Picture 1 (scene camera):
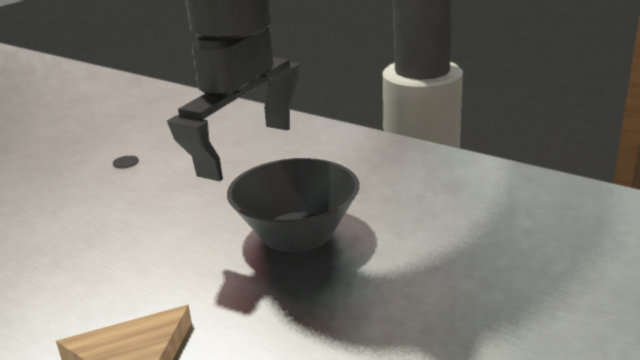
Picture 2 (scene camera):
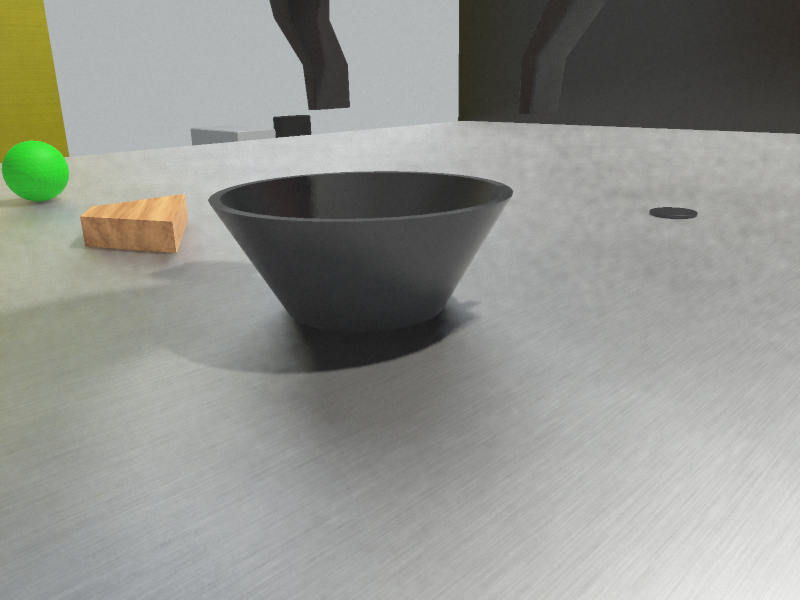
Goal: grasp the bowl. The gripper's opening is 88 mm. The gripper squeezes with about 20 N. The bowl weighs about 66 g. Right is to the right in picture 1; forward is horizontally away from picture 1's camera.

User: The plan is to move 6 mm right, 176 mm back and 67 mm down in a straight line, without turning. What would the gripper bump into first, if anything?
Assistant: The bowl
